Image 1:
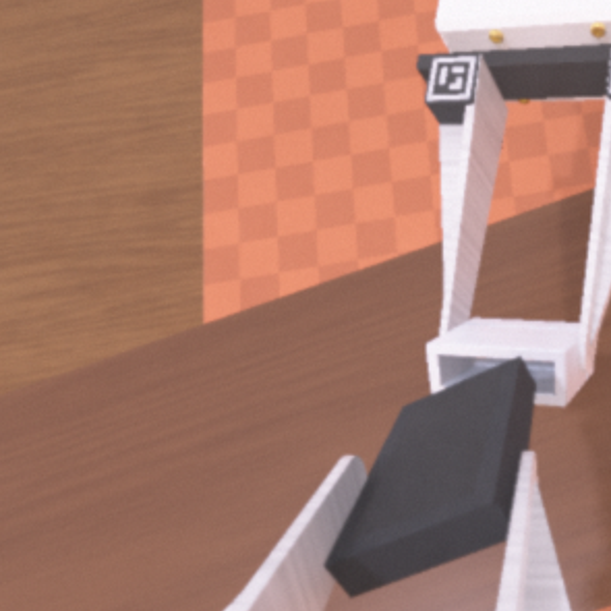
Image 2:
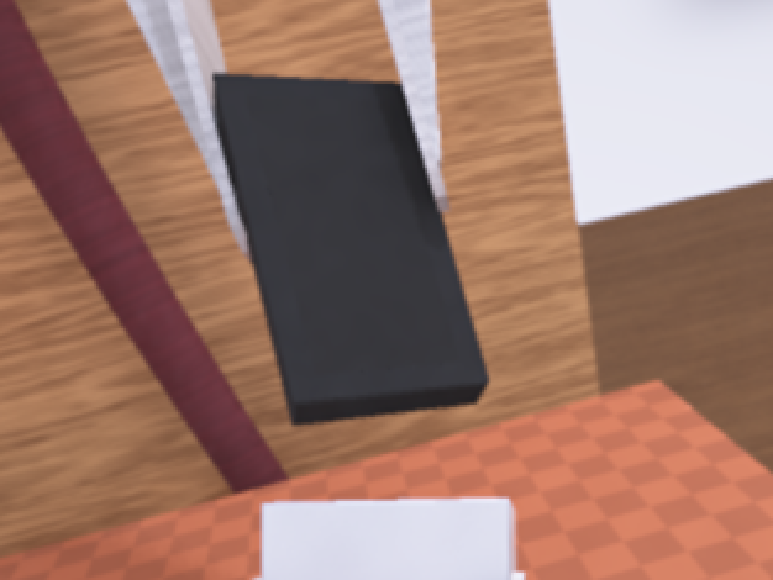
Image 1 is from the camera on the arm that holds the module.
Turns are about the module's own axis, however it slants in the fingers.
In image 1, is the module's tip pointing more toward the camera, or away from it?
Away
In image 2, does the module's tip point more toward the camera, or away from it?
Toward
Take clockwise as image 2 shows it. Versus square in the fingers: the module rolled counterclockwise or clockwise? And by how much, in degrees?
Clockwise, 23 deg
